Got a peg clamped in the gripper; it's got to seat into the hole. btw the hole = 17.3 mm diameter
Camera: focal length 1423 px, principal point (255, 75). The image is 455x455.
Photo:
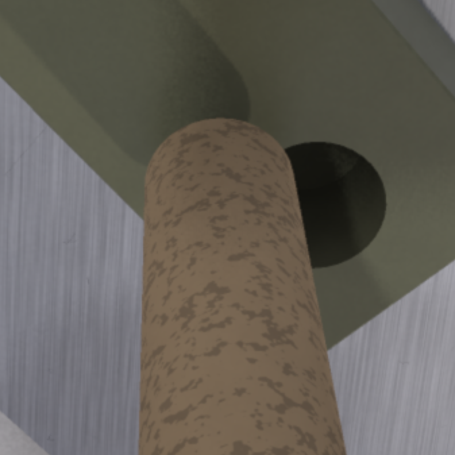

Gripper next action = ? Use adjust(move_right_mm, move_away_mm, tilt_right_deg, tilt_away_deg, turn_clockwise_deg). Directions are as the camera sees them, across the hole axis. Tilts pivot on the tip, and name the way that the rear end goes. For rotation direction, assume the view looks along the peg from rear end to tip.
adjust(11.0, 8.2, -1, 0, 0)
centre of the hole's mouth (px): (315, 206)
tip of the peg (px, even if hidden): (218, 178)
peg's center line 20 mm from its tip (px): (226, 267)
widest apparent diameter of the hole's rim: 143 px
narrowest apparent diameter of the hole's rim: 125 px
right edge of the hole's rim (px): (386, 199)
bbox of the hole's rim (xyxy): [243, 141, 386, 268]
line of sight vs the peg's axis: 27°
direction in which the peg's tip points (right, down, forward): [-0.06, -0.39, 0.92]
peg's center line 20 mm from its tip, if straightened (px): (221, 267)
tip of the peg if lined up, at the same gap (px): (319, 231)
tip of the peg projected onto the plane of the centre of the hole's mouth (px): (218, 154)
